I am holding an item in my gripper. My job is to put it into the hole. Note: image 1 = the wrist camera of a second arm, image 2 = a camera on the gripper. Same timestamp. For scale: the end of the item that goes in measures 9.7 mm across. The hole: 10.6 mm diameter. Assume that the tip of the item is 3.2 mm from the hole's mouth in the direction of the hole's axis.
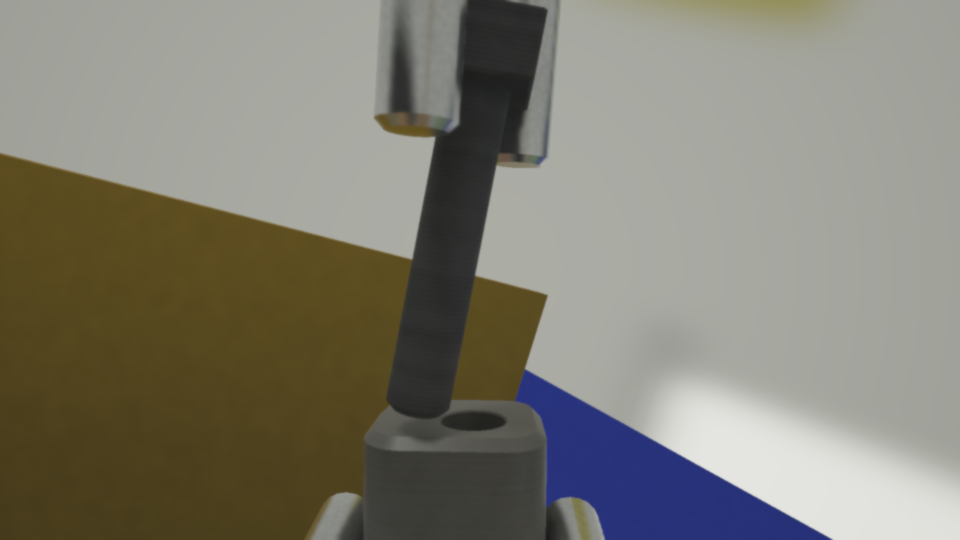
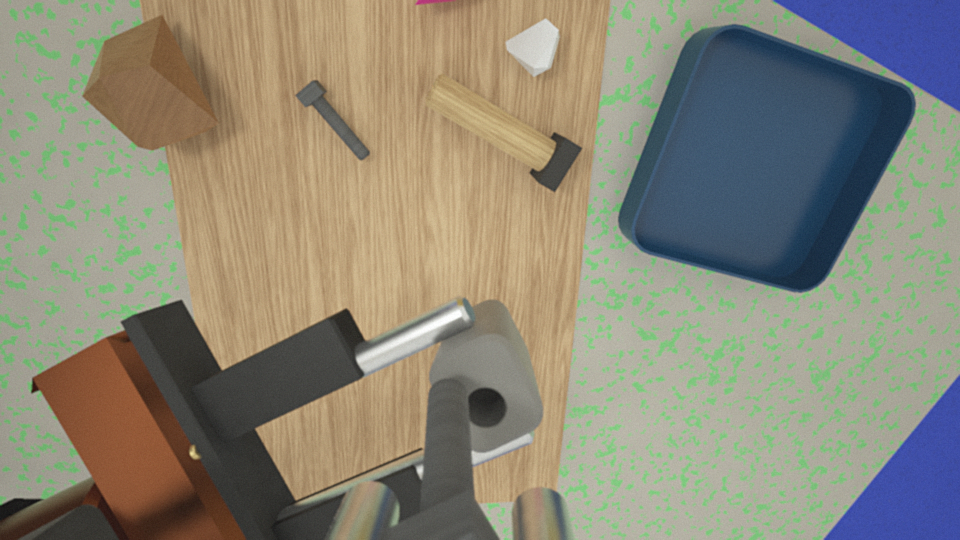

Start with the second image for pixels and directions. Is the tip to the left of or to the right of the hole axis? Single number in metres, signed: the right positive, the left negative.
-0.0098
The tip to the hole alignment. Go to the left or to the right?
Right
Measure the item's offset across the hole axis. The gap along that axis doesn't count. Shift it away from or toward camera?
Away
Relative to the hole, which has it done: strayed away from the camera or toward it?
toward
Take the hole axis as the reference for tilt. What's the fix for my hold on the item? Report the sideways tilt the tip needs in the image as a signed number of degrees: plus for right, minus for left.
6°
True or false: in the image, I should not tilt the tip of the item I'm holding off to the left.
True
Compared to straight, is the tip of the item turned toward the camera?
Yes
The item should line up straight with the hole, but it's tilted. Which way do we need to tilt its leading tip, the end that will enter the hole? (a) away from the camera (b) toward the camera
a
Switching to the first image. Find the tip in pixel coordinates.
(416, 410)
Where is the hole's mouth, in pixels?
(473, 419)
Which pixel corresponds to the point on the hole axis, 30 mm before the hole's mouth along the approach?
(474, 234)
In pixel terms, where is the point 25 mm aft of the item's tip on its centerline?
(447, 247)
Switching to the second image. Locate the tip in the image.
(447, 394)
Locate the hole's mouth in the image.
(485, 408)
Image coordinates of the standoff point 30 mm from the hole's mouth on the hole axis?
(483, 462)
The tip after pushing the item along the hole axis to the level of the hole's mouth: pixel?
(448, 389)
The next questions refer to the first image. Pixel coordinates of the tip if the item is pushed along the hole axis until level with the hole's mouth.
(416, 431)
